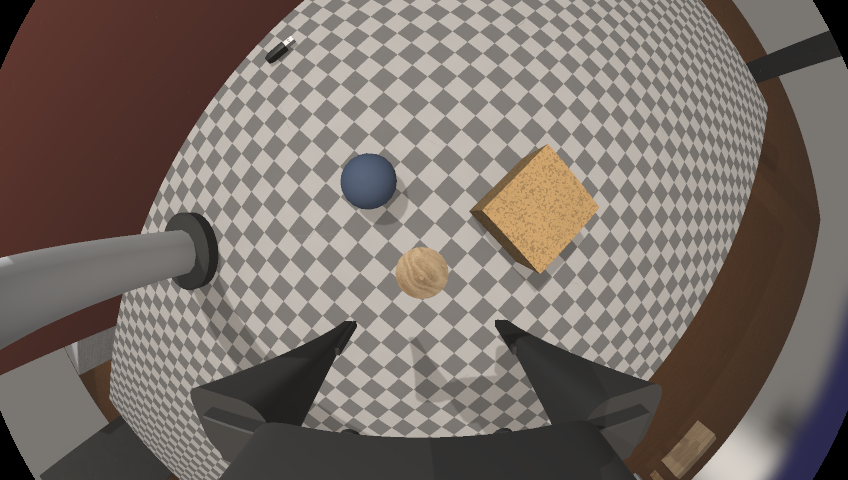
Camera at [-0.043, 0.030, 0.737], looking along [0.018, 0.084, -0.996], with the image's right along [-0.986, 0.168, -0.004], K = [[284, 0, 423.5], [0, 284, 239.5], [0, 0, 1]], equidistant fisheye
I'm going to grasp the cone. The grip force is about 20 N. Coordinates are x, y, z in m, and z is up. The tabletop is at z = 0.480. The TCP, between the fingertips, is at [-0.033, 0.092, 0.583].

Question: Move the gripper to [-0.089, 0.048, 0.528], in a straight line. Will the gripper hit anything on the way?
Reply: Yes.
